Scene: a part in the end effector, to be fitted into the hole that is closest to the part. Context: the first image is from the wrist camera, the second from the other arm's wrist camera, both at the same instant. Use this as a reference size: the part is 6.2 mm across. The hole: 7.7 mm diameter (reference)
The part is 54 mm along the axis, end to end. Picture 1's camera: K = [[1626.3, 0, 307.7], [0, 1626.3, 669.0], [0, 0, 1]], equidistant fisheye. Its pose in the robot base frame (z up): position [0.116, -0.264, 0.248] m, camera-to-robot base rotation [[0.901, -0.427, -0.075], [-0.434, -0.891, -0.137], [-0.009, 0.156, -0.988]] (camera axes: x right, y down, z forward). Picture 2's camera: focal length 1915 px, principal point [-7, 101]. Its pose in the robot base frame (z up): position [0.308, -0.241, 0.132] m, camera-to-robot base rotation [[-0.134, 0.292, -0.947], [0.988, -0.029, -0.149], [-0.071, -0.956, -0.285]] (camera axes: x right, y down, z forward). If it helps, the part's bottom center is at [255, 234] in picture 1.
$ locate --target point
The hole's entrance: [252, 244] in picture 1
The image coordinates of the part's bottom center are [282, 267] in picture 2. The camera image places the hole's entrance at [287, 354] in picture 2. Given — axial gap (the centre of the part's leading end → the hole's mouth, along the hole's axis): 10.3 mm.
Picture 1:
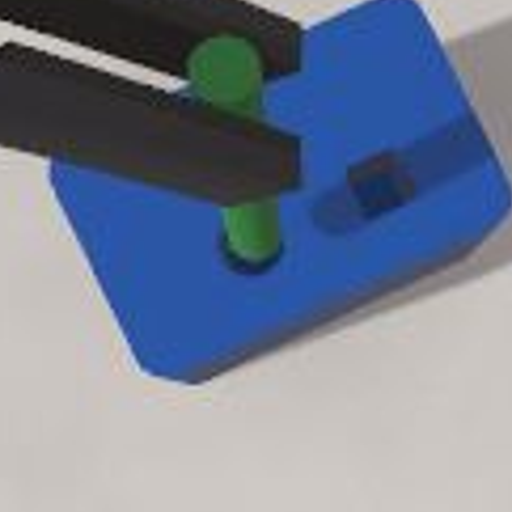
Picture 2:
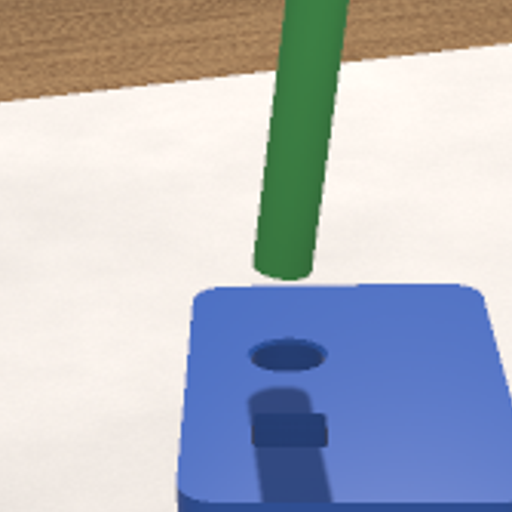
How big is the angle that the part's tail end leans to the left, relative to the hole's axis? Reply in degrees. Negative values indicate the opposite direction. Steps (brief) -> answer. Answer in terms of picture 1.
Bottom at [255, 234]
50 mm back along its center line: [227, 86]
If it were straight, that would be at [232, 172]
The difference has a component of 5.6 px to the left
At about 11.51 px/mm, that's 5.6 / 11.51 = 0.5 mm
Its tail end leans asin(0.5 / 50) = 1° that way, so its bottom points to the right
=> 1
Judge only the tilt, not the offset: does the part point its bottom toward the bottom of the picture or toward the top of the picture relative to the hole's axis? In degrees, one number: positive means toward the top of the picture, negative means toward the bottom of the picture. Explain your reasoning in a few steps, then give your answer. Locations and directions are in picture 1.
Bottom at [255, 234]
50 mm back along its center line: [227, 86]
If it were straight, that would be at [232, 172]
The difference has a component of 86.9 px toward the top of the picture
At about 11.15 px/mm, that's 86.9 / 11.15 = 7.8 mm
Its tail end leans asin(7.8 / 50) = 9° that way, so its bottom points toward the bottom of the picture
=> -9
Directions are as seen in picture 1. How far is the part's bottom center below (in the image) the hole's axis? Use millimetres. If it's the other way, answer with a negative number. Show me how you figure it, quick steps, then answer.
Bottom at [255, 234], hole at [252, 244]
Gap along the axis ≈ 10.3 mm
Pushed straight in, it lands at [258, 244]
Its miss has a component of 0.2 px toward the top of the picture
Scale that way ≈ 7.99 px/mm
Offset = 0.2 / 7.99 = 0.0 mm
=> 0.0
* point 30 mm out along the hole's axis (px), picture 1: [240, 214]
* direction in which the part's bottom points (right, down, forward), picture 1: [0.02, 0.00, 1.00]
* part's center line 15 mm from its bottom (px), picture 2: [299, 133]
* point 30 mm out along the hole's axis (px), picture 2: [279, 83]
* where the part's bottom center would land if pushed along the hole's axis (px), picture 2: [284, 357]
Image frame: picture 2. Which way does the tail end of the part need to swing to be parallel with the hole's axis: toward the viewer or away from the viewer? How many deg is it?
3° away
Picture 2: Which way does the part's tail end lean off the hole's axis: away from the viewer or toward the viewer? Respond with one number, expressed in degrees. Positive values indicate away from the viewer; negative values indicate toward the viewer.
-3
